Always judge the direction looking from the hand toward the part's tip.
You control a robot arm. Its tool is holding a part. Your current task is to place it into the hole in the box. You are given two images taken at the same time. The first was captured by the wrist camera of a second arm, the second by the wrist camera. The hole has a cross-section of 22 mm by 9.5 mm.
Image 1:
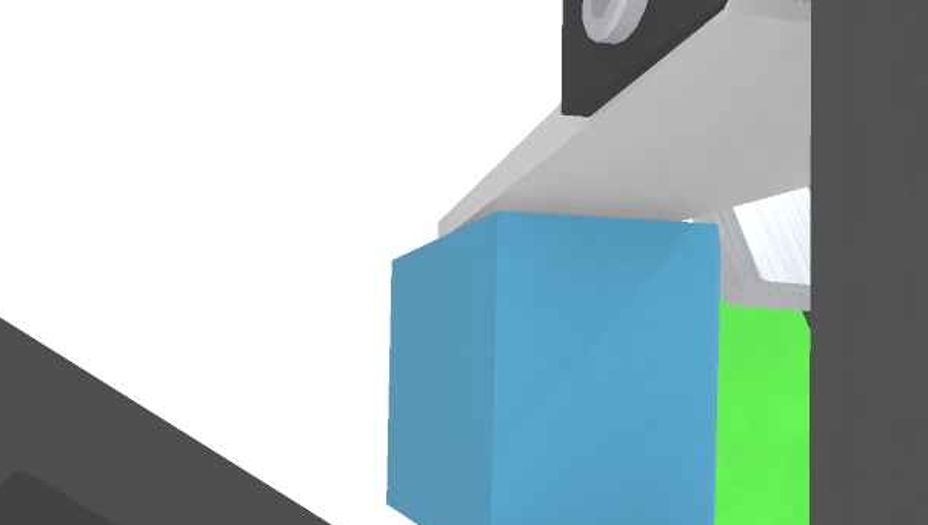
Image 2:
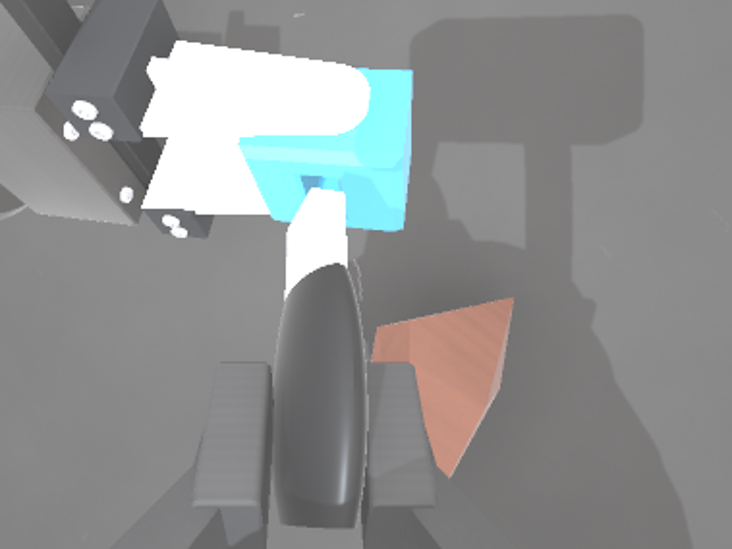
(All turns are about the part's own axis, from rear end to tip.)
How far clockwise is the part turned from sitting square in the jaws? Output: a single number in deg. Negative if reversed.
17
